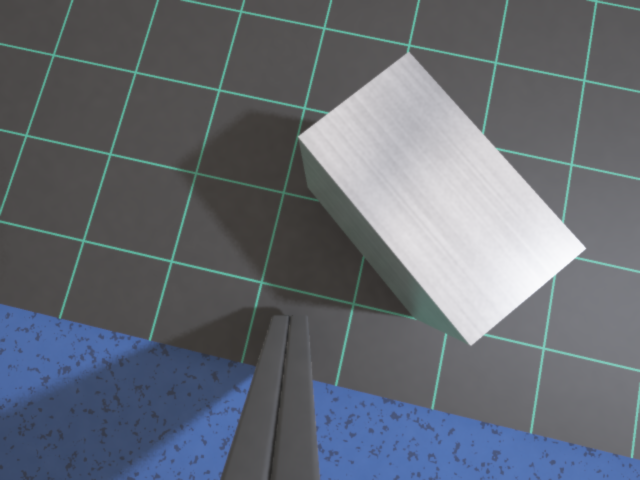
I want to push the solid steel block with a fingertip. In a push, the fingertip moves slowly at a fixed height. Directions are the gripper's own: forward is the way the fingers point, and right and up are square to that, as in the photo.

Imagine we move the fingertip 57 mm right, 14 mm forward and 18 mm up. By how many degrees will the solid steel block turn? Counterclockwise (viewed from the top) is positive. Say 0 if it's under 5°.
49
